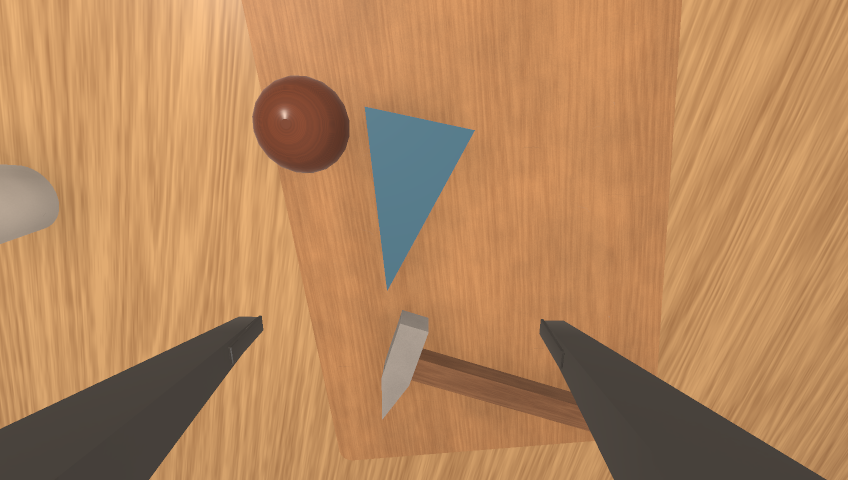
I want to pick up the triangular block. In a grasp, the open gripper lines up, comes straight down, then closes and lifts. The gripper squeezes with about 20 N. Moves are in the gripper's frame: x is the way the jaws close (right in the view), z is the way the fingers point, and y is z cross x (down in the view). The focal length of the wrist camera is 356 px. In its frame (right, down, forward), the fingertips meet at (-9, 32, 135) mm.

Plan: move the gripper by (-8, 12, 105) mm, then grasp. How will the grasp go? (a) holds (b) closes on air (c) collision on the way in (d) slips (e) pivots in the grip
a
